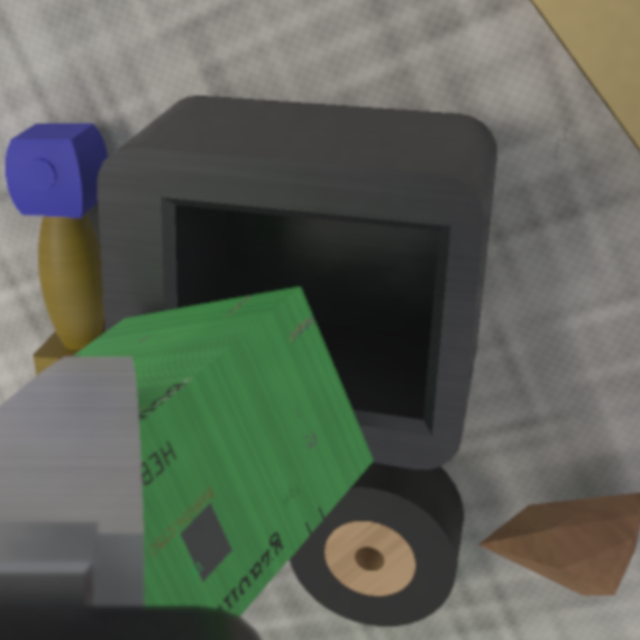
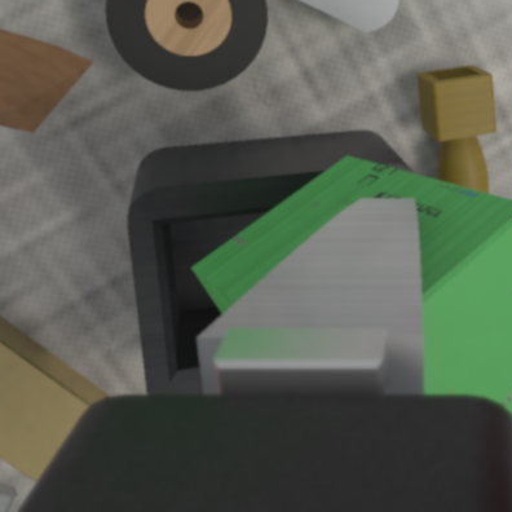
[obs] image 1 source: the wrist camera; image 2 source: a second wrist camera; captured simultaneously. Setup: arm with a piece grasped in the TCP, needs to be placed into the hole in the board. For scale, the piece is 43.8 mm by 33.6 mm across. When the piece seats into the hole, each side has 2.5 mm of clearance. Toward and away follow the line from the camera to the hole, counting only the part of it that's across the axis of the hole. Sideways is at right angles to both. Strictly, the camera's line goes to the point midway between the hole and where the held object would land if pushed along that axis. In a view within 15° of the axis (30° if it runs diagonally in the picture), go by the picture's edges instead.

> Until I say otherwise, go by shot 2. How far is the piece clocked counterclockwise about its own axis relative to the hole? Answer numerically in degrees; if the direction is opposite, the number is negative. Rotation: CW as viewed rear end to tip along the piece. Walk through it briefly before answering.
Across its tip, its midline runs from (231, 321) to (373, 212)
Matched to the hole, that would run from (219, 286) to (382, 245)
So it's rolled about 25° counterclockwise
Final answer: 25
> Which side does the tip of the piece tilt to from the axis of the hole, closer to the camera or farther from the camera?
farther
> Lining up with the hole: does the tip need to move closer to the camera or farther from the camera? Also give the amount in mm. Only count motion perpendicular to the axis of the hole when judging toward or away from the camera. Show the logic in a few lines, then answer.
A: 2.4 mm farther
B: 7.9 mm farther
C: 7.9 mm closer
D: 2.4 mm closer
Shot 2: tip at (305, 264), hole at (272, 288)
Shot 1: tip at (244, 382), hole at (297, 317)
Let g be the gap along the axis, d the offset away from shot 2's camera, and s the offset to the right in shot 2
s ≈ 9.0 mm
In shot 2 it looks -3.4 mm out along the axis: 0.41 g + 0.91 d - 0.05 s = -3.4
In shot 1 it looks 15.1 mm out along the axis: 0.49 g - 0.73 d + 0.48 s = 15.1
Solving: g = 10.3 mm, d = -7.9 mm
Final answer: B
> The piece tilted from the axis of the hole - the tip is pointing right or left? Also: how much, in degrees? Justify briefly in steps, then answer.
Tip at (305, 264)
50 mm back along its center line: (418, 324)
If it were straight, that would be at (341, 367)
The difference has a component of 86.7 px right
At about 5.44 px/mm, that's 86.7 / 5.44 = 15.9 mm
Its rear end leans asin(15.9 / 50) = 19° that way, so its tip points left
Final answer: 19 degrees left
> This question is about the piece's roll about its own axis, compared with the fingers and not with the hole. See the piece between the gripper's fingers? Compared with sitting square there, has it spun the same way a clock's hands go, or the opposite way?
It has spun the opposite way to a clock's hands, by 22°.
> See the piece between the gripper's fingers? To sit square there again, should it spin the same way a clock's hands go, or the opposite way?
It should spin the same way as a clock's hands, by 22°.
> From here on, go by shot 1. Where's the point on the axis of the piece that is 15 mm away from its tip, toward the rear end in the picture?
(196, 425)
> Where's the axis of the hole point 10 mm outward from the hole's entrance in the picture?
(284, 341)
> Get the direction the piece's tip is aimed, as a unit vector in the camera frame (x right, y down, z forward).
[0.58, -0.42, 0.70]
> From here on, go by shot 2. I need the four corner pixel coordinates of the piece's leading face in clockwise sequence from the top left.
(195, 267), (344, 159), (400, 261), (265, 372)
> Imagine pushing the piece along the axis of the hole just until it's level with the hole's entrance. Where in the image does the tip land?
(300, 248)
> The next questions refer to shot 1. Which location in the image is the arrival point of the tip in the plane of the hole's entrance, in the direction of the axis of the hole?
(258, 356)
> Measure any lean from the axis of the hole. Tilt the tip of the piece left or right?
Left
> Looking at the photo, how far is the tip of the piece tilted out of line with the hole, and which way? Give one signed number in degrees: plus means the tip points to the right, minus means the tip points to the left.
14°
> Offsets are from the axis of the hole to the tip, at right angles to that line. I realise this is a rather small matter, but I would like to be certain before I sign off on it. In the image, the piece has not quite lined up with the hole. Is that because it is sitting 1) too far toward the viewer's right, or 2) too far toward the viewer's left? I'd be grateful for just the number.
2
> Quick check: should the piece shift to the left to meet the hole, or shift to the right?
It should shift to the right.
